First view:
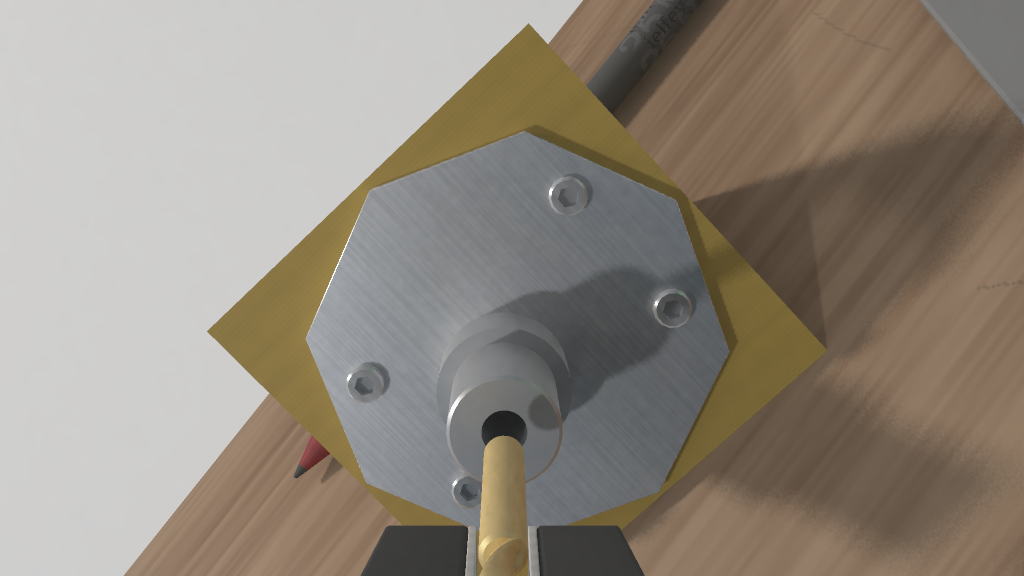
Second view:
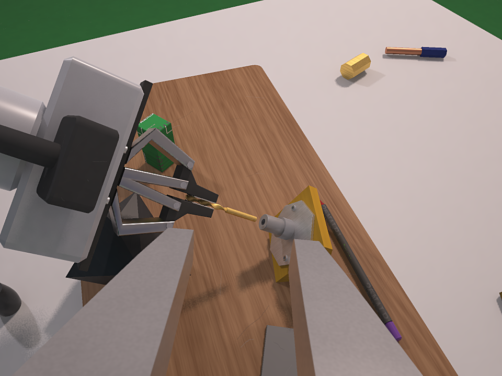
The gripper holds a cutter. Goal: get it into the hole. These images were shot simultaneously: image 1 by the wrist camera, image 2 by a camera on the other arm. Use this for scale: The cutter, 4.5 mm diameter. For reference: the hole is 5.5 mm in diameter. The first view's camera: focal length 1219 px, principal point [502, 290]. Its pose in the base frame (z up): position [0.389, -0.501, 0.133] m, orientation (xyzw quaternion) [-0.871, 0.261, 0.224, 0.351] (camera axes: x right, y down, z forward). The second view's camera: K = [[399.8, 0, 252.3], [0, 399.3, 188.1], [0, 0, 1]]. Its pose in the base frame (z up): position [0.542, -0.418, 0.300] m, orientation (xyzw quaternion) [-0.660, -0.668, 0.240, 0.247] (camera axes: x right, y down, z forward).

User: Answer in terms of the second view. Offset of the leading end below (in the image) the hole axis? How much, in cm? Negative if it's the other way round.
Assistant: 0.0
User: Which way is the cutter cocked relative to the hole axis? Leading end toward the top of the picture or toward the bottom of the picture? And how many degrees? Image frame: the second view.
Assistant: 0 degrees
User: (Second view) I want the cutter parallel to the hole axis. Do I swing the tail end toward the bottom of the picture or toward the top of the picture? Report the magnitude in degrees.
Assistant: 0 degrees
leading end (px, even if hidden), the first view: [504, 453]
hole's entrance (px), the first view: [504, 432]
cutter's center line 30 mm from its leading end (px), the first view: [503, 564]
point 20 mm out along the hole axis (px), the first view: [504, 492]
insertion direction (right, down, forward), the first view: [0.00, -0.19, 0.98]
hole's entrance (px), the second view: [263, 221]
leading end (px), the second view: [255, 219]
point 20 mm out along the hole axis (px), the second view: [242, 215]
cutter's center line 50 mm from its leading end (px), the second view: [201, 201]
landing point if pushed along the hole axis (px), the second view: [263, 221]
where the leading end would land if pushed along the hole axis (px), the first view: [503, 433]
